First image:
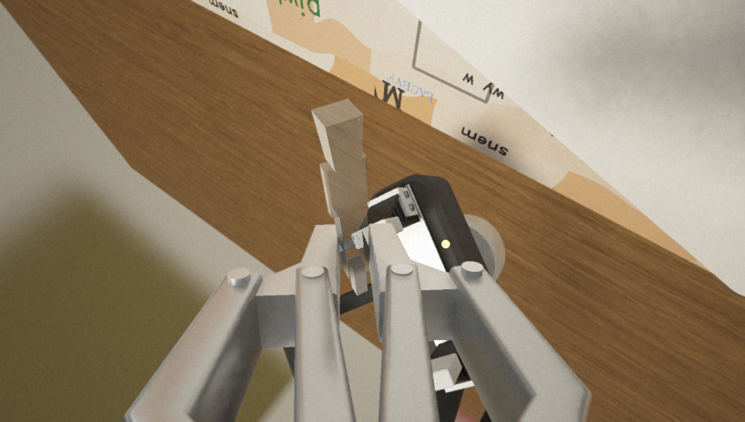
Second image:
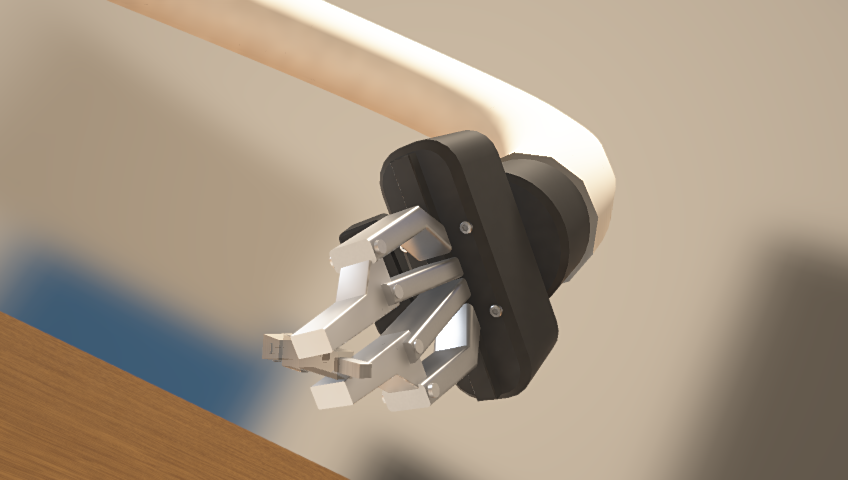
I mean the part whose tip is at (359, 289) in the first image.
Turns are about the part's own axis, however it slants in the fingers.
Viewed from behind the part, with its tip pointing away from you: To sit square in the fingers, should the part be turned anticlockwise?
no
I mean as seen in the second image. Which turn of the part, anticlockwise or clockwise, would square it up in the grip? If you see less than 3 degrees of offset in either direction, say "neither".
anticlockwise
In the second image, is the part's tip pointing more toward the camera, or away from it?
toward
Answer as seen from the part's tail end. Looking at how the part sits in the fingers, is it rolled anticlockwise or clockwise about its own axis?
anticlockwise
